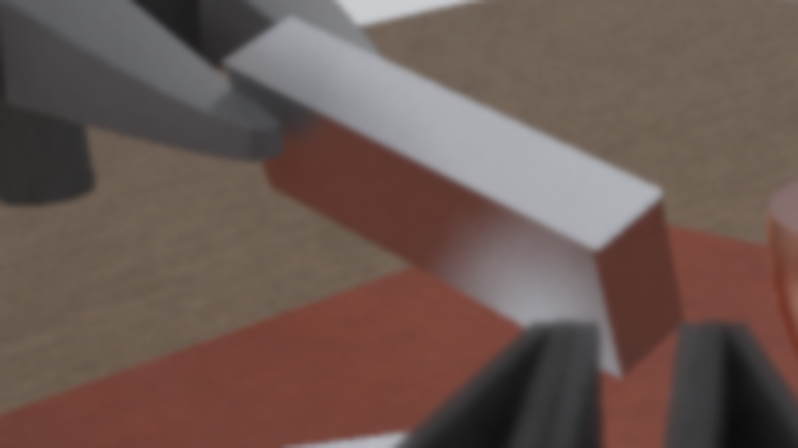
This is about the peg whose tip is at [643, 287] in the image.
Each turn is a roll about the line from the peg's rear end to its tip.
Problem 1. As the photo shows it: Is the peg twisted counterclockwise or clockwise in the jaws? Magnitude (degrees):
20 degrees counterclockwise
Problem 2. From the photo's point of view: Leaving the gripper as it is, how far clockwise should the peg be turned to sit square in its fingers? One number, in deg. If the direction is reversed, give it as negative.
20
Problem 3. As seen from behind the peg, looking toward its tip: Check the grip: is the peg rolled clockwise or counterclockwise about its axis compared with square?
Clockwise
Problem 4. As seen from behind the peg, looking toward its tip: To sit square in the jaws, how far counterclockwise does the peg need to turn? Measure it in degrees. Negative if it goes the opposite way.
20
